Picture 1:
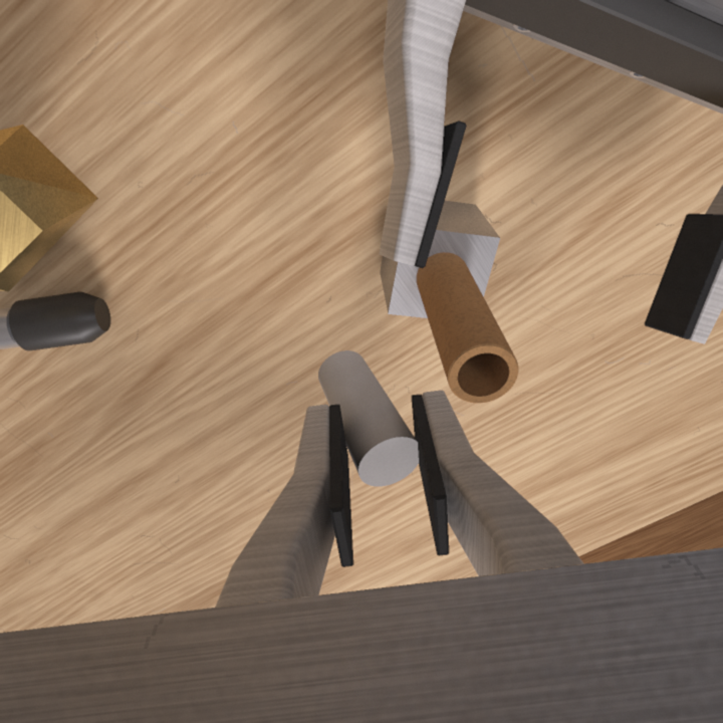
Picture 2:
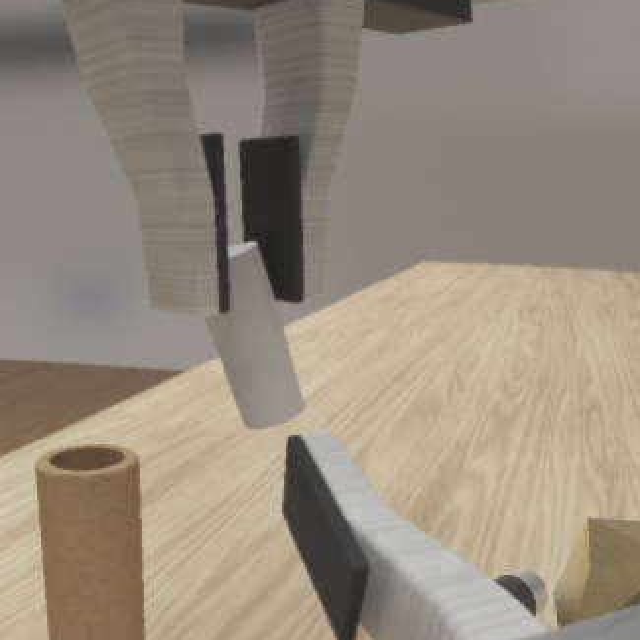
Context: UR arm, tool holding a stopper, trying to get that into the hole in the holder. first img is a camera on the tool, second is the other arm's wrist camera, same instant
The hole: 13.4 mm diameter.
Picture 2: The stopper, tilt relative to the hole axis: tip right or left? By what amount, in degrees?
right, 17°
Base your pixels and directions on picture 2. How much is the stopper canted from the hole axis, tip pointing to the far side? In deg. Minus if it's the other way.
3
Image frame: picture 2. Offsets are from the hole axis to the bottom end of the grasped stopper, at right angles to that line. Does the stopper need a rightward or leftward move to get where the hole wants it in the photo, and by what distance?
Leftward, 34.3 mm
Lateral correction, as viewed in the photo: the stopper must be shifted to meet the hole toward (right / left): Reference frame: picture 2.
Left
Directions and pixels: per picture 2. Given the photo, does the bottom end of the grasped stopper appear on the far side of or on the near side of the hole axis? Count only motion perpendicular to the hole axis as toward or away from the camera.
far side
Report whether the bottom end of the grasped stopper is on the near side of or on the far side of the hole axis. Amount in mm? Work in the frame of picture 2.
far side, 12.7 mm
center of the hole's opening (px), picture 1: (483, 375)
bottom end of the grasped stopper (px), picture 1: (341, 371)
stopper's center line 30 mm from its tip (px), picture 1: (387, 457)
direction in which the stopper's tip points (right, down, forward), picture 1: [-0.34, -0.58, 0.74]
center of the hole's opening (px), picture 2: (87, 458)
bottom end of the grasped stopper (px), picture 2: (274, 414)
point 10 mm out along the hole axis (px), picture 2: (83, 403)
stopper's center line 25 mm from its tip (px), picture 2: (232, 288)
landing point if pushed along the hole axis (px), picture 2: (274, 433)
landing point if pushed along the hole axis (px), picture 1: (341, 363)
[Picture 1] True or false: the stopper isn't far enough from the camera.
True
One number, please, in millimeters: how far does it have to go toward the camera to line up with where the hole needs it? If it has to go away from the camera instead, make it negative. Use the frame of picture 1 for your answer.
-13.5 mm
